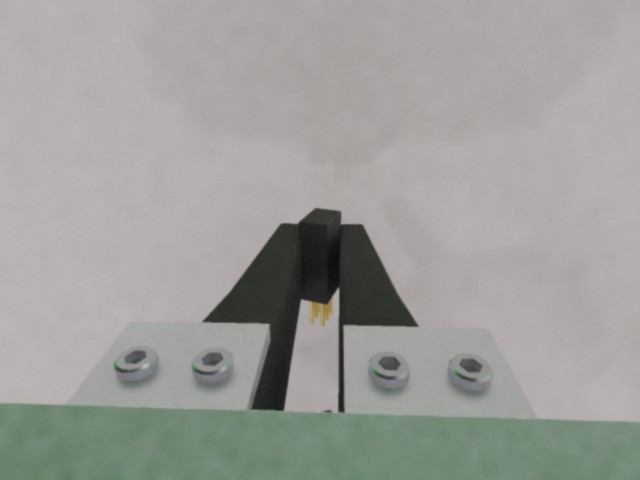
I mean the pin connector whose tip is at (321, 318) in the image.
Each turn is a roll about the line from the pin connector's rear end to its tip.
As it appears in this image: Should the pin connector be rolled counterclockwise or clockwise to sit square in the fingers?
counterclockwise
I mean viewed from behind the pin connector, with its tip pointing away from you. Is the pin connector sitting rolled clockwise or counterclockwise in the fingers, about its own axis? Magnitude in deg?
clockwise, 19°
